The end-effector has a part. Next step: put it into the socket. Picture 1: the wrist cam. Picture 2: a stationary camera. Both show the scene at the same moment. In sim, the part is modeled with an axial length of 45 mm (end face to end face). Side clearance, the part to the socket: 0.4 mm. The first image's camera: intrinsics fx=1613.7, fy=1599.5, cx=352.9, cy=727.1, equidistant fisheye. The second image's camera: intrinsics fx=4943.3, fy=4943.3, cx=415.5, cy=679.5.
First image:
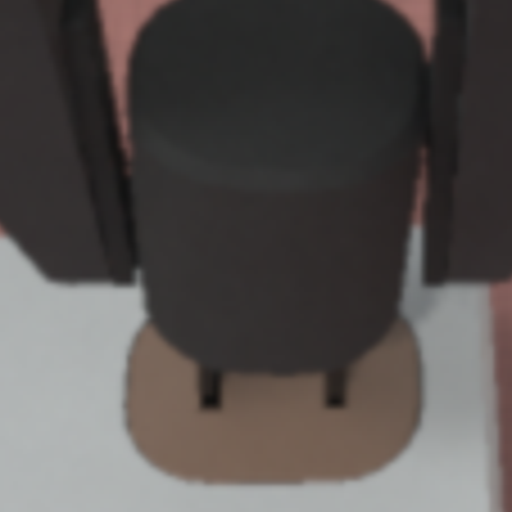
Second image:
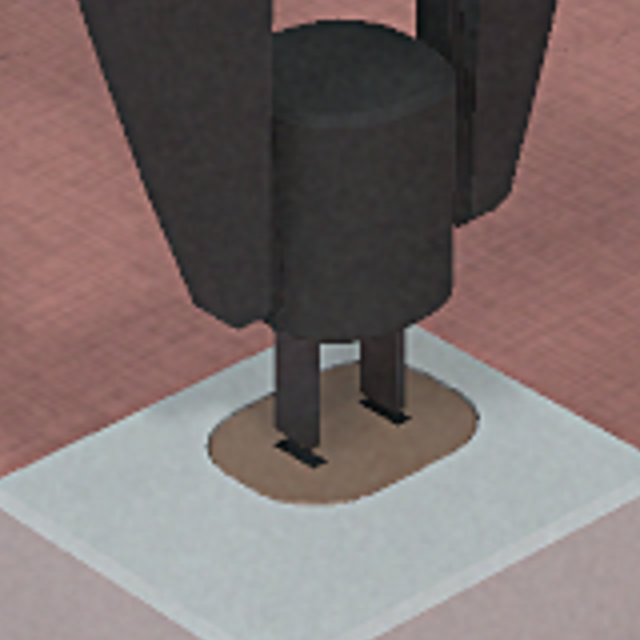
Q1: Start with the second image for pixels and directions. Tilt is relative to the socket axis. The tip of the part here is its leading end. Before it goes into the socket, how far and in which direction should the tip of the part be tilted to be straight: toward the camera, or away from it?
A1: 2.1° away from the camera
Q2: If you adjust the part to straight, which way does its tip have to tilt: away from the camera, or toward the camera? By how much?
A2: Away from the camera, 2.1 degrees
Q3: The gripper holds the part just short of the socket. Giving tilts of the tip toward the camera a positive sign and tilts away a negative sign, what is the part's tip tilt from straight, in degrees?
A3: +2.1°
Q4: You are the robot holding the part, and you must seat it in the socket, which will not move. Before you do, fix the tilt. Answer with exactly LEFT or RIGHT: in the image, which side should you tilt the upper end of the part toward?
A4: LEFT
